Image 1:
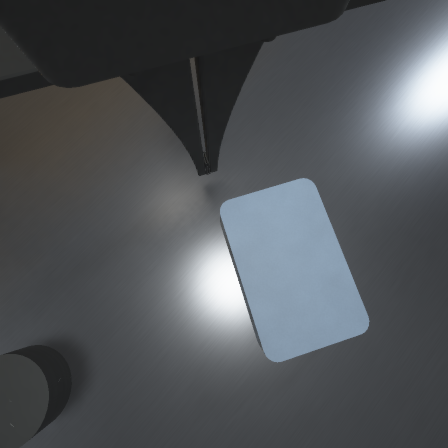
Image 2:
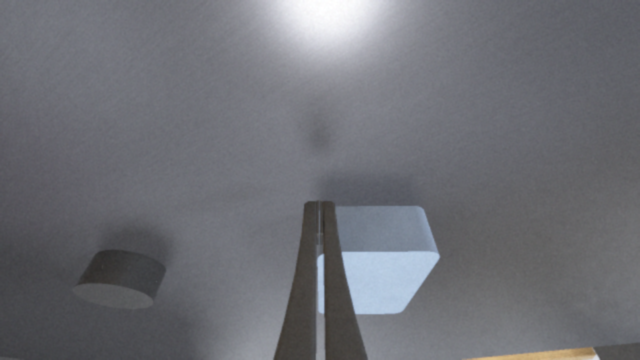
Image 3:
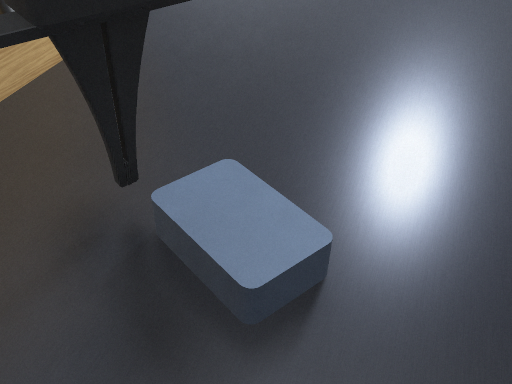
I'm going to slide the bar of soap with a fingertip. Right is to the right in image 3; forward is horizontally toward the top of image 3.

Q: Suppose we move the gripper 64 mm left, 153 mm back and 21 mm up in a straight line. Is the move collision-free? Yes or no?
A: Yes
